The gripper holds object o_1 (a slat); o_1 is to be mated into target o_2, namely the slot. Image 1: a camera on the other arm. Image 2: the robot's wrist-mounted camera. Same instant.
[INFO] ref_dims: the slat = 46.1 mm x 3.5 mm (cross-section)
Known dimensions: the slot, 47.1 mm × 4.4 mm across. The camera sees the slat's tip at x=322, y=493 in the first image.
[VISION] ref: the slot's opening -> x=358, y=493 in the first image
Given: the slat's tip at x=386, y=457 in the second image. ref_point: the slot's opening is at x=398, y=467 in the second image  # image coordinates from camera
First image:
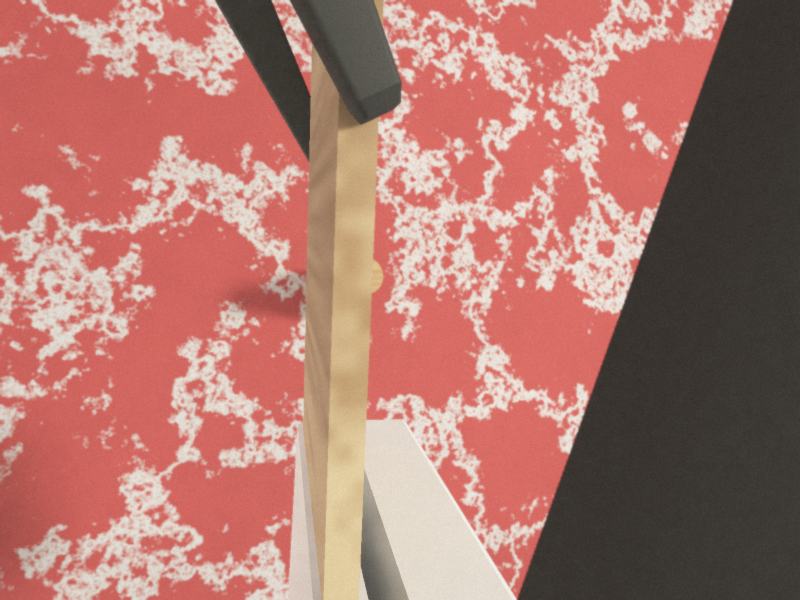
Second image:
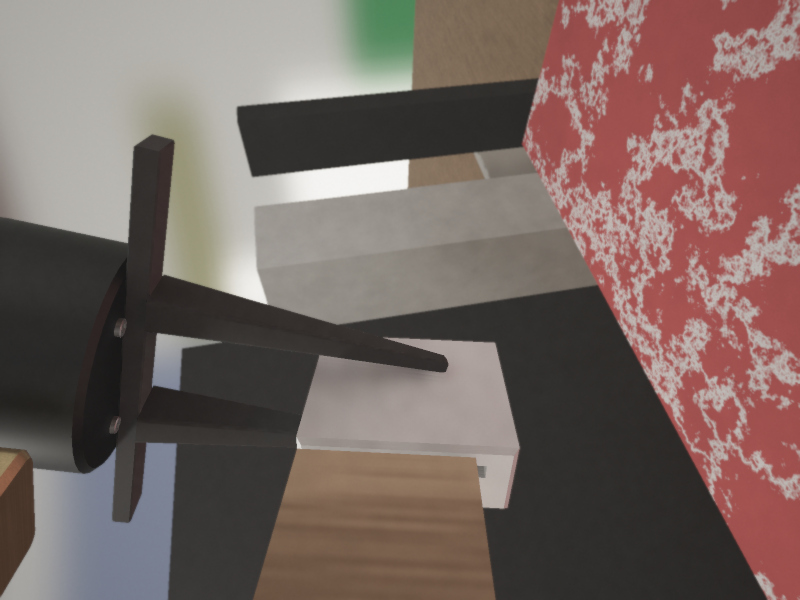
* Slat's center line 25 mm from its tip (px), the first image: x=327, y=321
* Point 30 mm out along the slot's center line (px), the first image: x=372, y=299
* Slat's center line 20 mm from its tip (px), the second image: x=381, y=522
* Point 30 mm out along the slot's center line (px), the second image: x=394, y=573
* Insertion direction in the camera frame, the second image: [0.03, -0.49, 0.87]
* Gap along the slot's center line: 2.2 mm
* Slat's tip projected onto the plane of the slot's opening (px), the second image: x=386, y=451
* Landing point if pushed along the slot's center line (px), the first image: x=321, y=507

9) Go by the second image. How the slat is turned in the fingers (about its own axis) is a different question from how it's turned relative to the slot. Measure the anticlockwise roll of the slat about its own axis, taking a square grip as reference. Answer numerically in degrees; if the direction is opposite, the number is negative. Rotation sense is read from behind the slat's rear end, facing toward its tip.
0.0

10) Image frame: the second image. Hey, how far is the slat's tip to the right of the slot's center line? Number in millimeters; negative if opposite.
-3.4

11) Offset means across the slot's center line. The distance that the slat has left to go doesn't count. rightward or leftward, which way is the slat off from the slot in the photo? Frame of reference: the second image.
leftward

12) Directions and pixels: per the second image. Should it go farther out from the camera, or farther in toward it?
Farther out from the camera, 5.8 mm.

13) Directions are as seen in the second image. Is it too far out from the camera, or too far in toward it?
Too far in toward the camera, 5.8 mm.

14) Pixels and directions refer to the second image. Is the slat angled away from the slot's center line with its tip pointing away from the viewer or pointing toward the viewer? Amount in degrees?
1.8° away

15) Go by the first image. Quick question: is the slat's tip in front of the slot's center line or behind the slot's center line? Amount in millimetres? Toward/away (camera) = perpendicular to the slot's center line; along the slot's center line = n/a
4.2 mm in front

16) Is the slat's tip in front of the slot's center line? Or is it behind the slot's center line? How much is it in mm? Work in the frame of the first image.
4.2 mm in front
